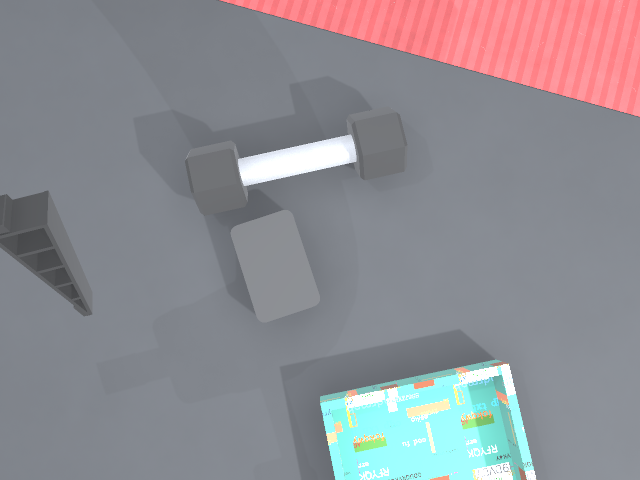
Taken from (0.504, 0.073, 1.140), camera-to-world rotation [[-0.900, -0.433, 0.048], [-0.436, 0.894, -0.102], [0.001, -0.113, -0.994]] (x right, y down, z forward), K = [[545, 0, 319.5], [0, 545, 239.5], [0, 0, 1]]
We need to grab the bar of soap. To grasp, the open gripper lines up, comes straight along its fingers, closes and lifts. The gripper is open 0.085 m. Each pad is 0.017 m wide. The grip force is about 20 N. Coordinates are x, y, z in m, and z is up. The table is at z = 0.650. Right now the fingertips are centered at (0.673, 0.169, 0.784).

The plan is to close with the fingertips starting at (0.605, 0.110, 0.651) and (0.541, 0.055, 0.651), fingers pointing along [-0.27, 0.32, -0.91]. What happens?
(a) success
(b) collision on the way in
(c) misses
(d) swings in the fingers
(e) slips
b
